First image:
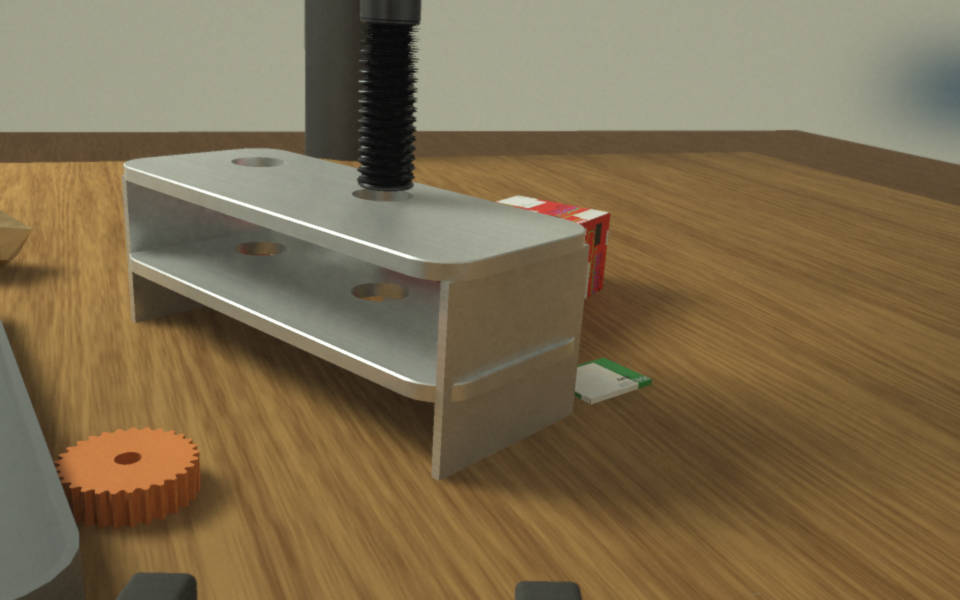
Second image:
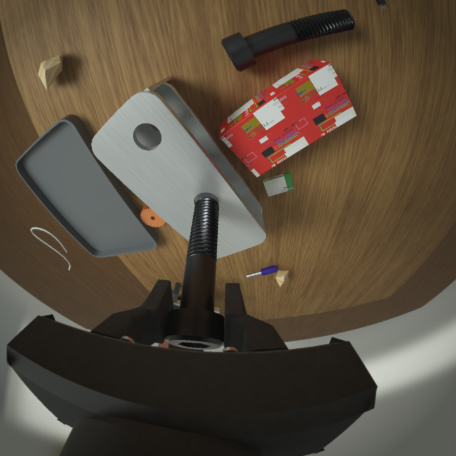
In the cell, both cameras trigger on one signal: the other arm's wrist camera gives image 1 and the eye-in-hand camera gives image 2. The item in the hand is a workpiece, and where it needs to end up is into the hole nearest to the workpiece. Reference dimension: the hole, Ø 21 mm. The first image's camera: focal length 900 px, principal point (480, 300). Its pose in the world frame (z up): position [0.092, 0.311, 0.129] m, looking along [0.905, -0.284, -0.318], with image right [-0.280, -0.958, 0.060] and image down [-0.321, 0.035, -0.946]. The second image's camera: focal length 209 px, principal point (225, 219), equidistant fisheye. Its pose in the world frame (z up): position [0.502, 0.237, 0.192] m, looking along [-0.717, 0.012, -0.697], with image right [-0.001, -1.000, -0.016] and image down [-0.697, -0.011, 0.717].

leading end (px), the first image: (385, 185)
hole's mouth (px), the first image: (382, 194)
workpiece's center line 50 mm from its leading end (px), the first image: (390, 32)
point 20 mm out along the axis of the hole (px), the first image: (384, 135)
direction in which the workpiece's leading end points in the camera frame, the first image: [-0.06, 0.95, 0.31]
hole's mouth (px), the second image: (206, 202)
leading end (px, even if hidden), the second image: (207, 205)
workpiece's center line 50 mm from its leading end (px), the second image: (201, 257)
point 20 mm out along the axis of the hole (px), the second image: (204, 220)
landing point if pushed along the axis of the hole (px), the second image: (207, 203)
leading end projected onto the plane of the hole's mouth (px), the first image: (385, 195)
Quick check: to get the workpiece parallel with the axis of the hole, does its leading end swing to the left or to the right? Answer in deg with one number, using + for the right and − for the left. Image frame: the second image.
0
